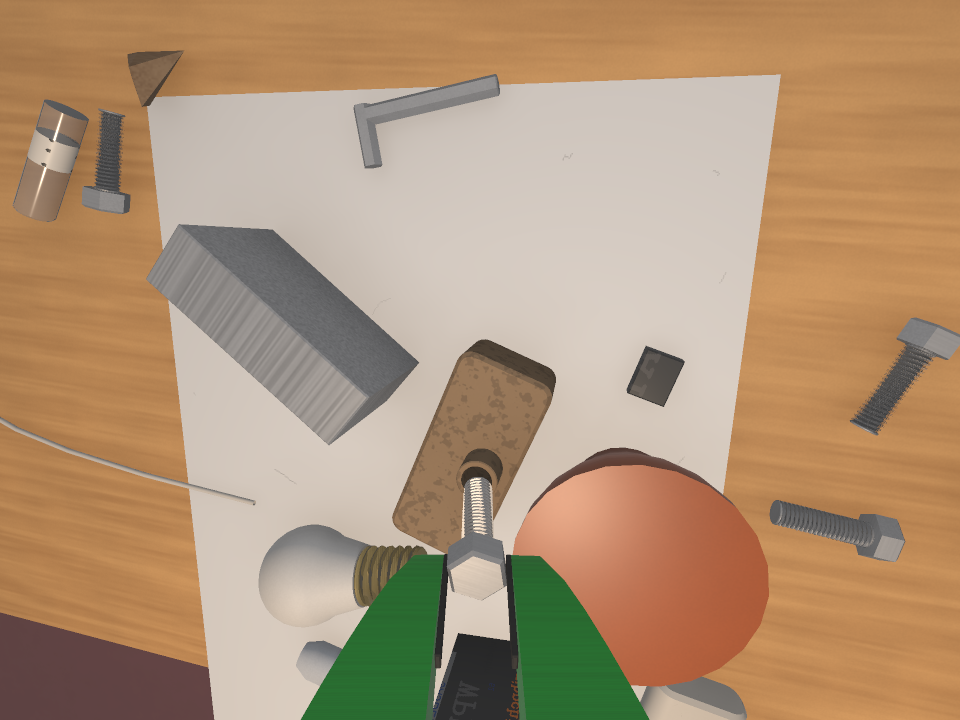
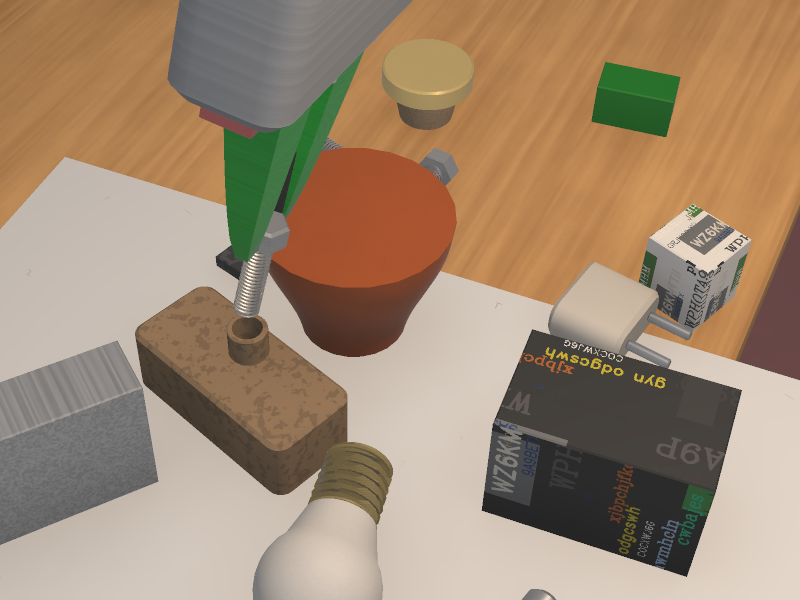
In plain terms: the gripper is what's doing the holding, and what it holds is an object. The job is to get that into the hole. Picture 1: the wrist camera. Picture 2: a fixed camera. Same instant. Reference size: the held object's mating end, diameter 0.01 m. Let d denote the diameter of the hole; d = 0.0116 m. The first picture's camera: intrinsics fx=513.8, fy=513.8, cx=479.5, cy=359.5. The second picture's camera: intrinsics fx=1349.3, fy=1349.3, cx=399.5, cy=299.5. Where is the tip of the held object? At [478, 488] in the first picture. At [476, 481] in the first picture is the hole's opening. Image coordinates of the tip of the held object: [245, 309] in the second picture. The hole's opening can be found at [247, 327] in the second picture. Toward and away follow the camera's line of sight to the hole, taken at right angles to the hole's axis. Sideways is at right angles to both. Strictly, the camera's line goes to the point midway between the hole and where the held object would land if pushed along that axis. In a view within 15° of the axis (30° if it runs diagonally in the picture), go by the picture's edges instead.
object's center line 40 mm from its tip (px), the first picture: [477, 573]
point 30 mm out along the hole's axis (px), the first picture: [456, 523]
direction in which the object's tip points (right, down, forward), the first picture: [0.00, -0.36, 0.93]
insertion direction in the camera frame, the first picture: [0.20, -0.21, 0.96]
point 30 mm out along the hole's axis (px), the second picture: [242, 271]
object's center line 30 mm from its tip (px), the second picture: [260, 246]
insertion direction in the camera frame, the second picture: [-0.03, 0.69, 0.73]
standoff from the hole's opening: 7 mm
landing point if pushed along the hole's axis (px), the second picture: [247, 323]
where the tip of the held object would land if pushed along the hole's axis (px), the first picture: [482, 478]
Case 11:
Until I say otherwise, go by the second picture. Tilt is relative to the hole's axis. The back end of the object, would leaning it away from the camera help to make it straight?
No
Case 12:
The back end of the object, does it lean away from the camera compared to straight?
Yes
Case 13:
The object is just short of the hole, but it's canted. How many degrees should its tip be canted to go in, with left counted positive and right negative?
-13°
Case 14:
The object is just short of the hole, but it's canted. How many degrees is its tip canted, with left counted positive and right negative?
+13°
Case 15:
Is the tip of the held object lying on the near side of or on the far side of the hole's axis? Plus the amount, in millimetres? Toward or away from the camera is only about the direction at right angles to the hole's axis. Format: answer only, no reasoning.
far side, 2 mm
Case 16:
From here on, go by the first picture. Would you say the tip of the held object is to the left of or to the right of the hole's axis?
right
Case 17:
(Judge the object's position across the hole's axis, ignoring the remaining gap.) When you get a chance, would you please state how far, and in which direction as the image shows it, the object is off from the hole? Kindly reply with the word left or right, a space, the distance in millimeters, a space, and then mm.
right 2 mm
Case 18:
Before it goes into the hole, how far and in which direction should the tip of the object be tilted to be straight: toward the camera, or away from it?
4° away from the camera
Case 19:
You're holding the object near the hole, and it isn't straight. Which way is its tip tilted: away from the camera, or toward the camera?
toward
